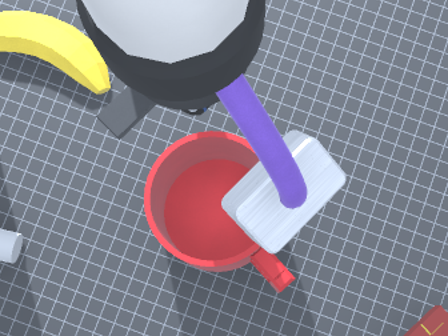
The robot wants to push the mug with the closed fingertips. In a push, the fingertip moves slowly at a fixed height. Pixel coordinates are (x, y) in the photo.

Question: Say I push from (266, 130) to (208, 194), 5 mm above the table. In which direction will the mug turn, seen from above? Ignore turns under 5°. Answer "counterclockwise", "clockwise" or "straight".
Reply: counterclockwise
